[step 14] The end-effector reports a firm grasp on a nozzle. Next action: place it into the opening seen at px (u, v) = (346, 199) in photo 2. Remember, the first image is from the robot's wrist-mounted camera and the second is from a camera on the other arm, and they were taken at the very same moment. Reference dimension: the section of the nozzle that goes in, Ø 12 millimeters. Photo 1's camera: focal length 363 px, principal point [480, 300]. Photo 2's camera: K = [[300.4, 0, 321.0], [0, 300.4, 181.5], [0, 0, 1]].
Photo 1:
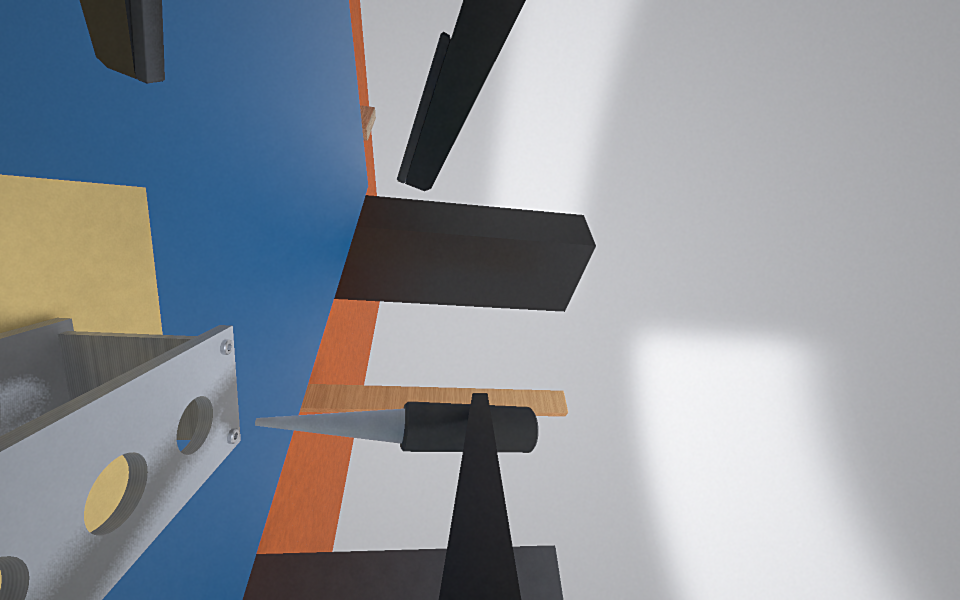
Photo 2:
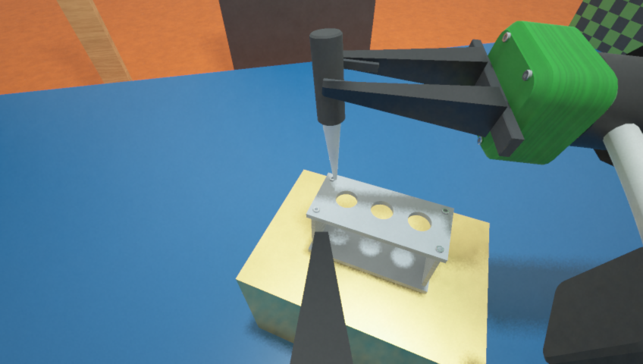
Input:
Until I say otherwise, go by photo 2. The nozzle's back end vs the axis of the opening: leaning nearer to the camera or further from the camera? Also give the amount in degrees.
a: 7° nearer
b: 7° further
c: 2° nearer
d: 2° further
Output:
b

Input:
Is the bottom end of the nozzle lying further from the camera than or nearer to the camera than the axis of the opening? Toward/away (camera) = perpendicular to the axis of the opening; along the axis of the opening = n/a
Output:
further

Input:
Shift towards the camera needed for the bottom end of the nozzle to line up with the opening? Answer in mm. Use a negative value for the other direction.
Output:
8.9
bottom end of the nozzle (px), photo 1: [256, 421]
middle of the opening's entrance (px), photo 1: [196, 424]
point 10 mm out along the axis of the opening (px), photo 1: [233, 425]
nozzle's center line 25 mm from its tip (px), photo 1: [337, 424]
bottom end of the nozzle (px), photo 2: [335, 179]
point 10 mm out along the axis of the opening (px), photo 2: [347, 190]
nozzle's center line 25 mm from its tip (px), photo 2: [333, 149]
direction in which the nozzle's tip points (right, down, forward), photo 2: [0.08, 0.77, 0.63]
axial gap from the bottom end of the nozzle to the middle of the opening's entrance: 10.6 mm
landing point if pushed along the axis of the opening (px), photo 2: [334, 188]
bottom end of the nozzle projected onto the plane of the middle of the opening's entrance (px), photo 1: [220, 421]
